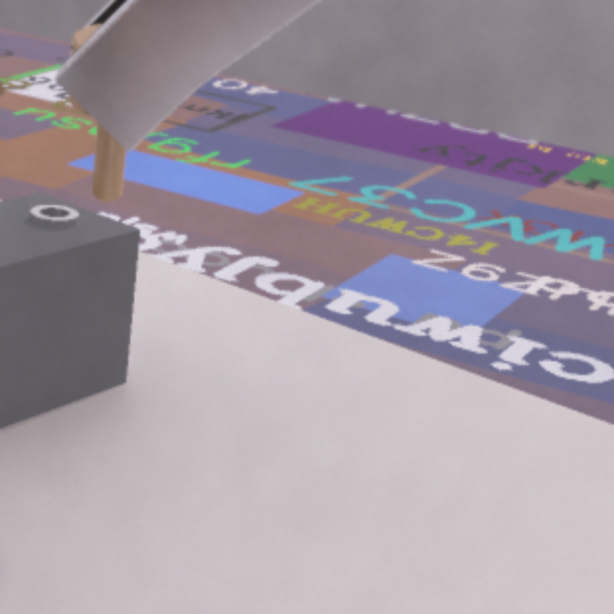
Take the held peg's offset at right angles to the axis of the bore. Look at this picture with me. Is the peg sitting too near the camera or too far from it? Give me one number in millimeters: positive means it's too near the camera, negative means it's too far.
+25 mm

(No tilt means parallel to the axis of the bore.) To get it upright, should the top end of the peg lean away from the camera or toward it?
away

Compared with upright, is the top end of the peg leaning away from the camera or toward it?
toward

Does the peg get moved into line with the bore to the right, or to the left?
left

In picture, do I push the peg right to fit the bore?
No
